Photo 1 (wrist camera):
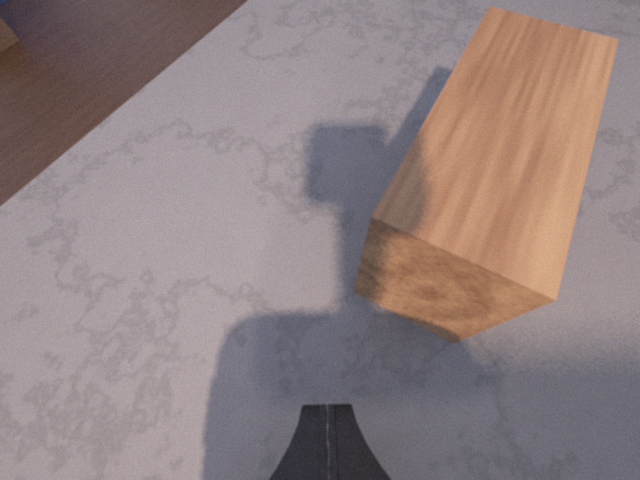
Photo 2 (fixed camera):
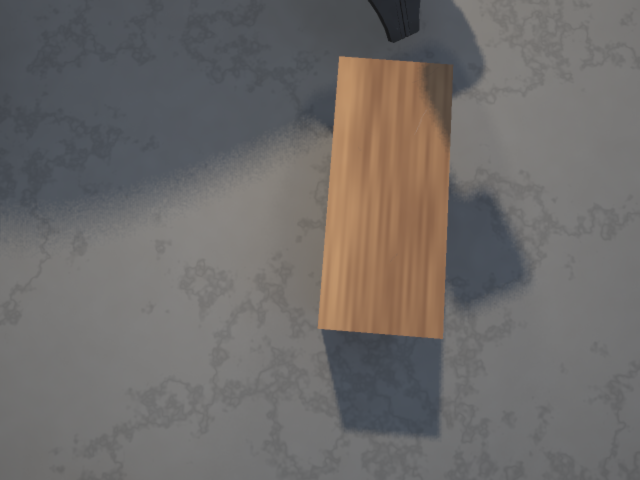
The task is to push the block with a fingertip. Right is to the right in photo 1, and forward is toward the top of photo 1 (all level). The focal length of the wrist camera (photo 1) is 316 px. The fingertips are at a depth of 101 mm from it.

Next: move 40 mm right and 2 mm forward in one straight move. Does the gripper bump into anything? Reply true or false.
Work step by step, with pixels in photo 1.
Path of the gripper's tip: [327, 408] to [452, 400]
Height above the table: 15 mm to 15 mm
Nothing is in the way.
Answer: false

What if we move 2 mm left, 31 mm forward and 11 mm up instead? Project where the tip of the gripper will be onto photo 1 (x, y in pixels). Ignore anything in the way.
[320, 302]

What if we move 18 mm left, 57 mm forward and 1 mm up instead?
[279, 245]

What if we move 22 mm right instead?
[396, 408]

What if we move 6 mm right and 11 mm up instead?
[347, 409]
